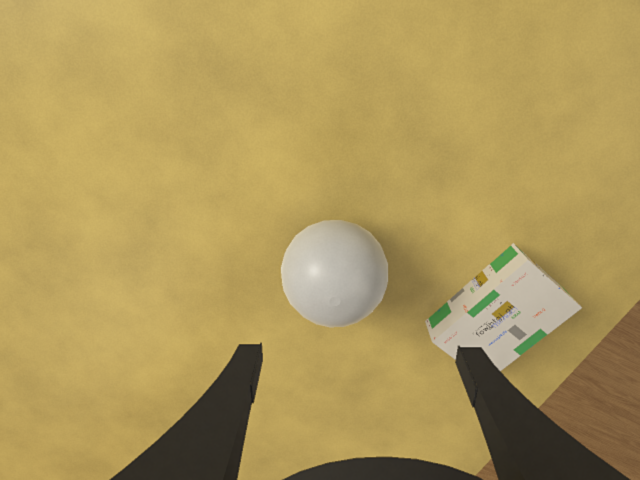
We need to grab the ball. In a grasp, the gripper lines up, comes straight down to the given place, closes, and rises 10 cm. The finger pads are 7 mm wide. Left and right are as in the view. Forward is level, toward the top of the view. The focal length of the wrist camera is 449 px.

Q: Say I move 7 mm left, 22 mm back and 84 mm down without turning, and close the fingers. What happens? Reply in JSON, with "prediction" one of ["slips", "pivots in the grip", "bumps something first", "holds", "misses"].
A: {"prediction": "holds"}

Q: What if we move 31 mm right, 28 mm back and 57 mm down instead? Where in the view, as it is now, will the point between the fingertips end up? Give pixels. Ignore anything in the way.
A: [416, 324]

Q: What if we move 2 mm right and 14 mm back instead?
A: [361, 387]

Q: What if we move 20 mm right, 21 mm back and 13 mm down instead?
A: [409, 376]

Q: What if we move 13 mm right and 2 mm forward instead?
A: [400, 347]

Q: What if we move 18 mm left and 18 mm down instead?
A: [307, 320]

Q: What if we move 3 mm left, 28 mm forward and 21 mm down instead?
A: [350, 245]

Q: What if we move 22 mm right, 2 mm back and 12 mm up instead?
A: [434, 385]

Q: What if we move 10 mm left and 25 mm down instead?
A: [327, 310]
